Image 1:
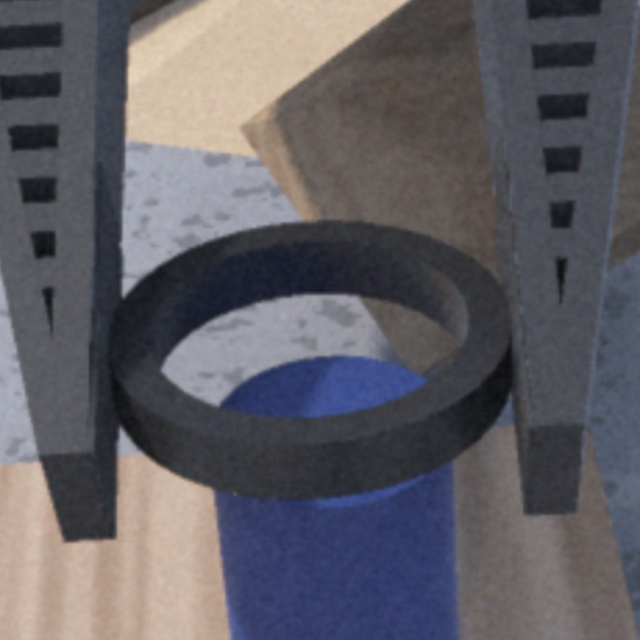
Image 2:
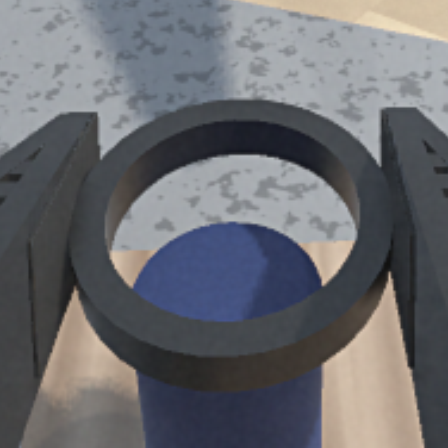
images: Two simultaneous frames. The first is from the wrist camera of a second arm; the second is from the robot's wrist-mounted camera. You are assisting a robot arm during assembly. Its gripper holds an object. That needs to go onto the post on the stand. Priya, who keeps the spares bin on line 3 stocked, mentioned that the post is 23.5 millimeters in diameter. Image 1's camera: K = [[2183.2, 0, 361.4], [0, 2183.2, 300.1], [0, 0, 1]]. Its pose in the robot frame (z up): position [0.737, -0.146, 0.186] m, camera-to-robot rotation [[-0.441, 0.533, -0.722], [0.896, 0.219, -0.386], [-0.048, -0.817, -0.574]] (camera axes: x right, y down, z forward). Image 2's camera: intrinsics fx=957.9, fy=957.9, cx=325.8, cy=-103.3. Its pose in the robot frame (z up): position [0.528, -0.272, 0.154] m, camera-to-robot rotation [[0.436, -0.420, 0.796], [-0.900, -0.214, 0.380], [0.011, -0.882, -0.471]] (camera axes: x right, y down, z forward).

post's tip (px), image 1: [329, 428]
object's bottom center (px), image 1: [313, 379]
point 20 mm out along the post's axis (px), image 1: [317, 255]
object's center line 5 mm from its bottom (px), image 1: [309, 334]
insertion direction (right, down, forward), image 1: [0.05, 0.82, 0.57]
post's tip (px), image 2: [227, 296]
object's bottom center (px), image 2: [235, 245]
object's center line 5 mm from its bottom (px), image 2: [233, 216]
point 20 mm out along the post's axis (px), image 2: [220, 173]
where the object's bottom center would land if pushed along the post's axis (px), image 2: [237, 286]
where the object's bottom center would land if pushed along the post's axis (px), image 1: [317, 438]

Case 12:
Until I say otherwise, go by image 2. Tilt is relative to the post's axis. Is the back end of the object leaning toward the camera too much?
Yes

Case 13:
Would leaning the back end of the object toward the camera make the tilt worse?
Yes

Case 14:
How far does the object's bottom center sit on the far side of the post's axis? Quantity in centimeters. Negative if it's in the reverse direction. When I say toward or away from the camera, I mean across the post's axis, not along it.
0.1

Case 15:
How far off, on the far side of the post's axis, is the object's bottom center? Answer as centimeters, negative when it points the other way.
0.1

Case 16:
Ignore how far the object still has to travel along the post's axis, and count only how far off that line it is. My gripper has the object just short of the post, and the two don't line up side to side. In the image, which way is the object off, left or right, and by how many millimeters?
Right, 1 mm

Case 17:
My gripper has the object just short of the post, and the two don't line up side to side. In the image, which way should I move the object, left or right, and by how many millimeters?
Left, 1 mm
